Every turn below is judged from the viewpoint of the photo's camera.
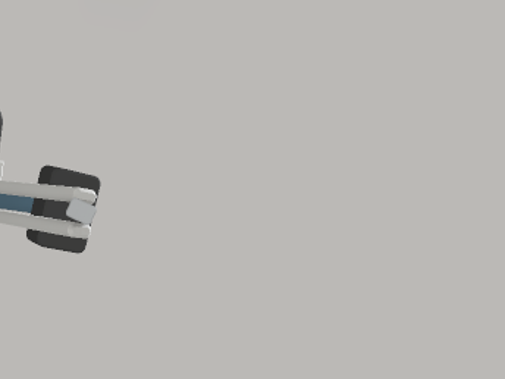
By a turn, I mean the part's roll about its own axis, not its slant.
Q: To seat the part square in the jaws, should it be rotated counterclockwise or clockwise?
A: counterclockwise
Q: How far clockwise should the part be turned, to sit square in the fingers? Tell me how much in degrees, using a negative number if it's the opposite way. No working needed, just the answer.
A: -16
